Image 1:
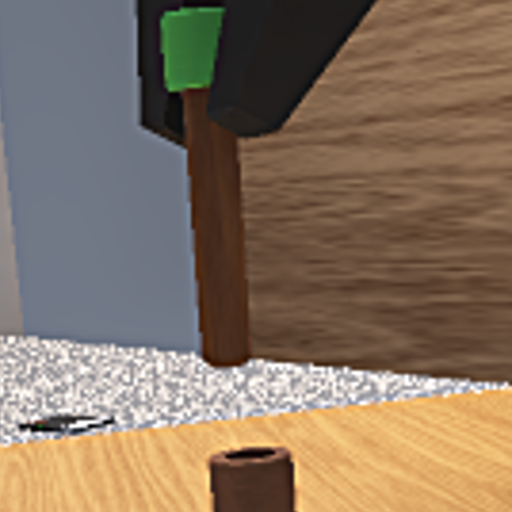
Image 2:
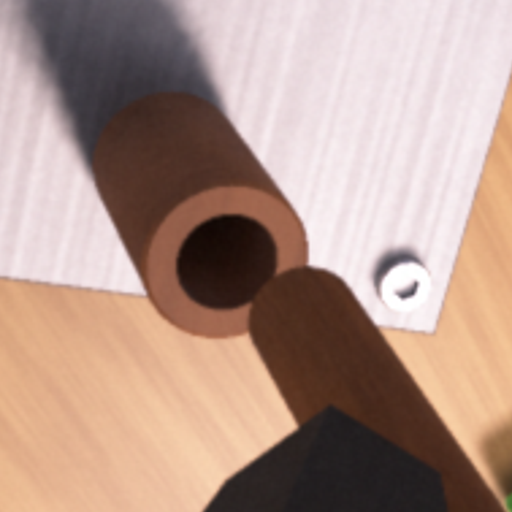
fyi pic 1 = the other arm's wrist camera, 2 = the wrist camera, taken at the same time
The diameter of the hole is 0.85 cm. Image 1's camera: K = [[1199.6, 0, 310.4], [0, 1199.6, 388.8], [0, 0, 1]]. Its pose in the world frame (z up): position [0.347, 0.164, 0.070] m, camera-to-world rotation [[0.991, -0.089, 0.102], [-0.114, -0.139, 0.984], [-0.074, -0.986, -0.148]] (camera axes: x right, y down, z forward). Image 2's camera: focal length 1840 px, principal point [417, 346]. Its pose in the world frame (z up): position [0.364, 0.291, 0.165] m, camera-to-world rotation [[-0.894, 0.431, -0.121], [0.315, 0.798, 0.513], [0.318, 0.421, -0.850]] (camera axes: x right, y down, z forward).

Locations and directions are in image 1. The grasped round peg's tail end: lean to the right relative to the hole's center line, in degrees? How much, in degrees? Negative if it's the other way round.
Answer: 1
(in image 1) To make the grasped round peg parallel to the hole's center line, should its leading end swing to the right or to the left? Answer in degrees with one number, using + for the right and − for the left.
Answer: 1
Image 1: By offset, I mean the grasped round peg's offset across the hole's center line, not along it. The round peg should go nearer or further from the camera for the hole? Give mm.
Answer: Further, 1.5 mm.
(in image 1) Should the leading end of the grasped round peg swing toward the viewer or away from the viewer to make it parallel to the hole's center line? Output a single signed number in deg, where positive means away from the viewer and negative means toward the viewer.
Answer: -1
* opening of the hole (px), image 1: [250, 454]
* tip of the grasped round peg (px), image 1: [227, 365]
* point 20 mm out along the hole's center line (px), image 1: [240, 333]
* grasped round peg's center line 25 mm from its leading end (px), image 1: [216, 208]
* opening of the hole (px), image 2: [227, 262]
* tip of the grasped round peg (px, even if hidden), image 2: [299, 311]
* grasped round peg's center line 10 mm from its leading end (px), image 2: [334, 369]
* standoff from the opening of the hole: 0.0152 m
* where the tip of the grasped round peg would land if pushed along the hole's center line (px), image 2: [249, 235]
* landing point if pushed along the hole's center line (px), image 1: [235, 457]
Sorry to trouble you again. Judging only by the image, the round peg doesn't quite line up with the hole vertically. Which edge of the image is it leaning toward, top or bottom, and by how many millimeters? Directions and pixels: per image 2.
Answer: Top, 2.1 mm
